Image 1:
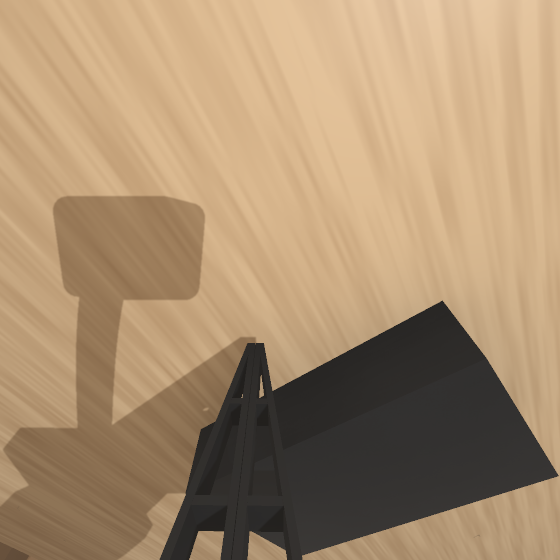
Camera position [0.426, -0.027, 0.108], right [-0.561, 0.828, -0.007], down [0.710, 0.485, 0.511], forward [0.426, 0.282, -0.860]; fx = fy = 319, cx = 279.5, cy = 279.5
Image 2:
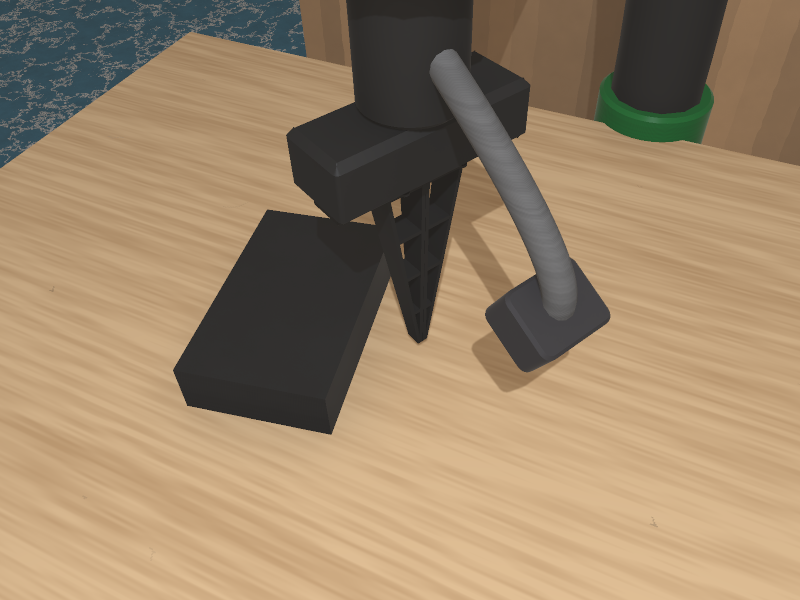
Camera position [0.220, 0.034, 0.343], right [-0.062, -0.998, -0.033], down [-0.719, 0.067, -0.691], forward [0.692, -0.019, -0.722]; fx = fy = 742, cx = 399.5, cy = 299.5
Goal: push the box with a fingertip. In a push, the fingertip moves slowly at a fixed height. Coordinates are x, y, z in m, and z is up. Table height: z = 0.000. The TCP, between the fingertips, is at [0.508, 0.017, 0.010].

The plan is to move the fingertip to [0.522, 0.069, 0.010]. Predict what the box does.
It slides along with almost no turn.

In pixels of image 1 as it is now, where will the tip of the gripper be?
[334, 415]

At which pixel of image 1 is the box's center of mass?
[358, 449]

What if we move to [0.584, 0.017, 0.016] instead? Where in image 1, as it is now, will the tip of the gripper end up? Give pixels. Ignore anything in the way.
[174, 454]
